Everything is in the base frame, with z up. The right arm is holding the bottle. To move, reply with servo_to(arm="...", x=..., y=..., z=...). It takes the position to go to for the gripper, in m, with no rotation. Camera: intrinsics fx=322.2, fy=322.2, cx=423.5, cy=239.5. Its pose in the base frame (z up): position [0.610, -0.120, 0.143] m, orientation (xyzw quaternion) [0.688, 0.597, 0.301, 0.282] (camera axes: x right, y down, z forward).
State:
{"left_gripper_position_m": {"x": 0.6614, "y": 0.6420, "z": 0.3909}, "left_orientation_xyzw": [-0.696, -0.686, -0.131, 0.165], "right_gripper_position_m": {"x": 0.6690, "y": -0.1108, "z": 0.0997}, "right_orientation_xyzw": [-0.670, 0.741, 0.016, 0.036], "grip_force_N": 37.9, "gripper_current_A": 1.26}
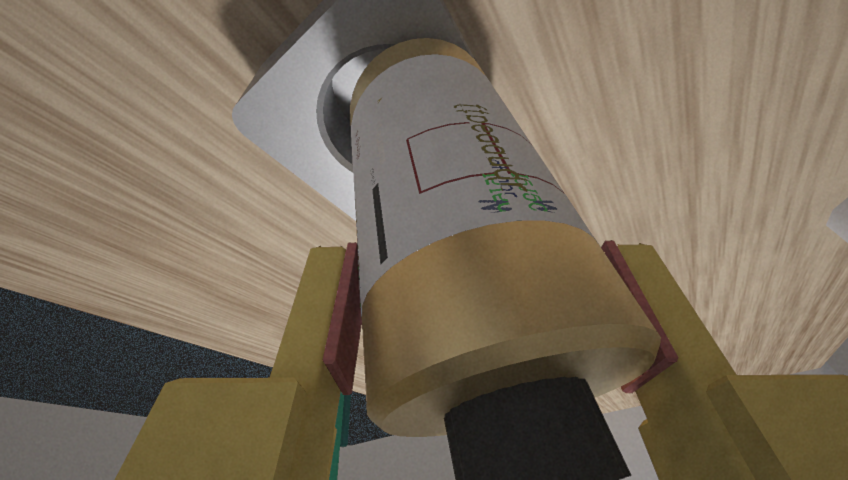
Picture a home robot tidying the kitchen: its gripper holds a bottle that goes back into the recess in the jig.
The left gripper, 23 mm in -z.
servo_to(arm="left", x=0.6614, y=0.6420, z=0.3679)
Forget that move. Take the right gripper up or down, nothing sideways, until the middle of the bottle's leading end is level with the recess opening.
servo_to(arm="right", x=0.6690, y=-0.1108, z=0.0974)
